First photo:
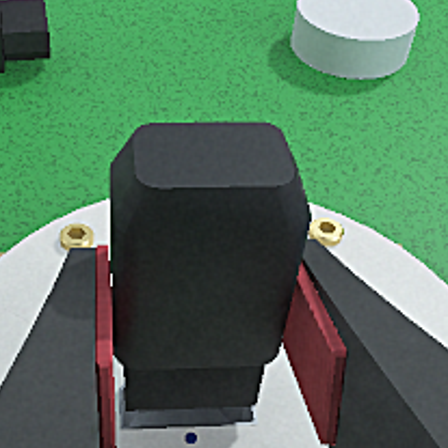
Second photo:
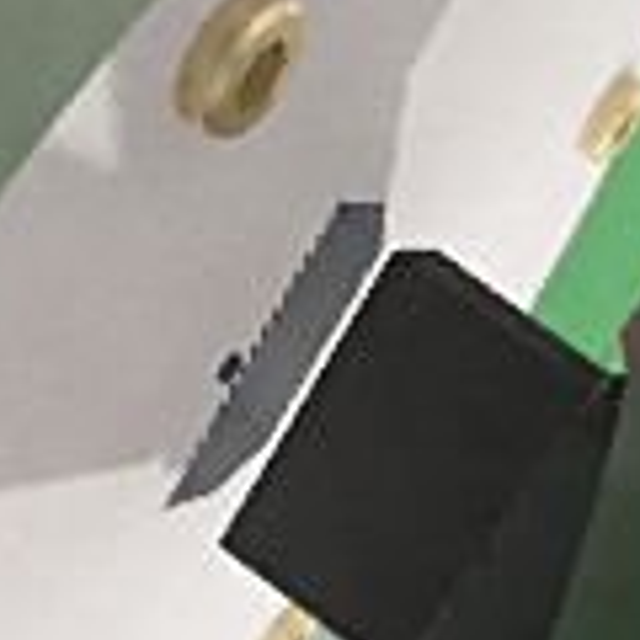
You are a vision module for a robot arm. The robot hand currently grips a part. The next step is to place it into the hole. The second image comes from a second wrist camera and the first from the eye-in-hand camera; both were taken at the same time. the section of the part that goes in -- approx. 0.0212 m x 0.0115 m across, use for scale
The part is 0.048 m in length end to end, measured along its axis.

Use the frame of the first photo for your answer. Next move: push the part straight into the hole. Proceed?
Yes. It's lined up and straight, so guide it straight in.
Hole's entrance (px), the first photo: [186, 394]
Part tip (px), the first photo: [187, 380]
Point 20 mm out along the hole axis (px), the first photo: [194, 319]
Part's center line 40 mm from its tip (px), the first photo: [206, 201]
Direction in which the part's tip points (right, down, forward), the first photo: [-0.03, 0.68, 0.73]
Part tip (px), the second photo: [336, 392]
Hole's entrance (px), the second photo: [286, 354]
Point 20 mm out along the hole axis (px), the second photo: [542, 545]
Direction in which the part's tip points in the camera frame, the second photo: [-0.78, -0.61, 0.13]
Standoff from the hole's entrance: 4.0 mm
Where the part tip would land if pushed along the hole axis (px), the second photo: [286, 355]
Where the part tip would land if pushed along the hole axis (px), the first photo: [186, 394]
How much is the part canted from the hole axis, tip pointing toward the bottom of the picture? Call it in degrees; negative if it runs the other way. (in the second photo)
0
